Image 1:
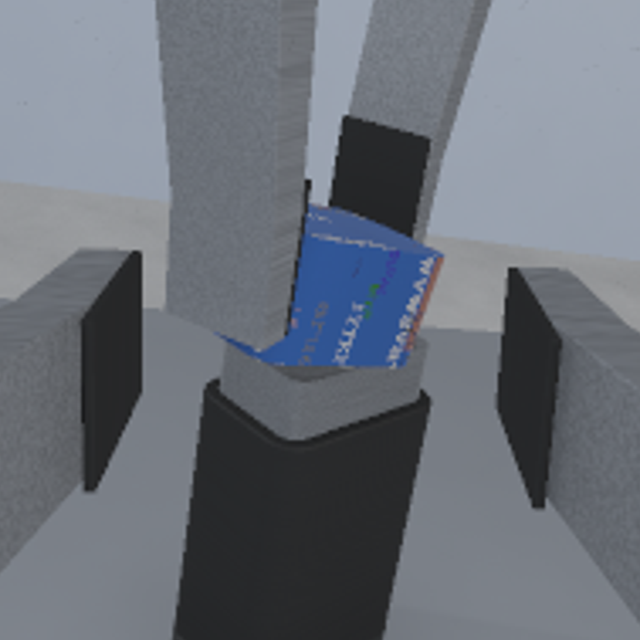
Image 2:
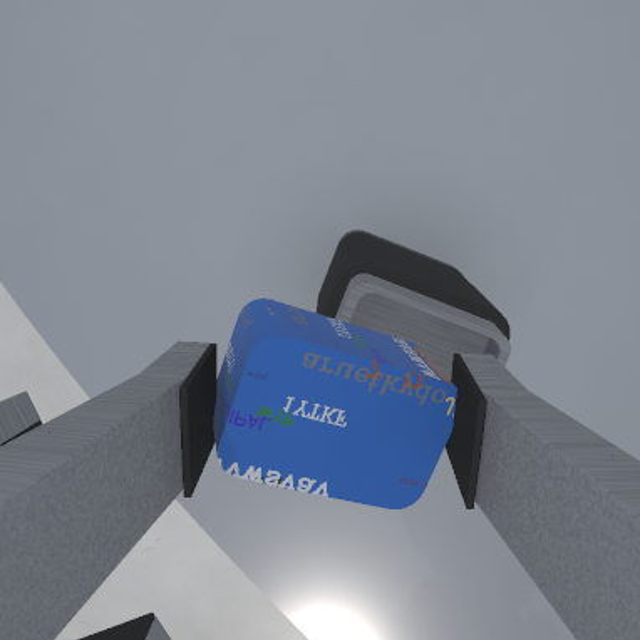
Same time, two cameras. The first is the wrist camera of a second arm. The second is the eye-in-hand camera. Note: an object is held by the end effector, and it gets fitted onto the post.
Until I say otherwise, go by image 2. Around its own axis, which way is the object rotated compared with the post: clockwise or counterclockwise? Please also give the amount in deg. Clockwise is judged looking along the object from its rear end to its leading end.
counterclockwise, 1 deg
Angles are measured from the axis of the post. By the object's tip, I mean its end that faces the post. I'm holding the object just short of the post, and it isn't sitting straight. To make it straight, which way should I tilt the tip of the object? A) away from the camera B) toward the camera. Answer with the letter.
A
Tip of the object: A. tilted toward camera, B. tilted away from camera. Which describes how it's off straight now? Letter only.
A
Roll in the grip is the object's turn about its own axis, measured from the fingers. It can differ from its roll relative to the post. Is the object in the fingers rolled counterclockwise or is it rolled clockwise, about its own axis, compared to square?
clockwise
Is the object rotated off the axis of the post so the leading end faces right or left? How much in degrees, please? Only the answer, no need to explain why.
left, 12 deg
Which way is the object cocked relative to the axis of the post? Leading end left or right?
left
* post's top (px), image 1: (329, 338)
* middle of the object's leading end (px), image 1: (294, 335)
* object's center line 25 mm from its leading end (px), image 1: (333, 222)
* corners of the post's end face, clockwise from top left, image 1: (218, 331), (354, 300), (436, 345), (299, 385)
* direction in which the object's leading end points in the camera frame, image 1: [-0.32, 0.94, 0.14]
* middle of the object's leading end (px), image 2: (319, 381)
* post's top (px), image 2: (416, 361)
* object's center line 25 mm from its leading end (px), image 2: (343, 430)
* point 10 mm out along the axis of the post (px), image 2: (420, 374)
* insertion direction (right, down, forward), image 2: [-0.01, -0.24, 0.97]
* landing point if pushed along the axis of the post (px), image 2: (320, 369)
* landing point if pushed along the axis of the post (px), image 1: (288, 377)
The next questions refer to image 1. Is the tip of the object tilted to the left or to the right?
The tip is tilted to the left.
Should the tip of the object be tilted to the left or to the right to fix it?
The tip should be tilted to the right.
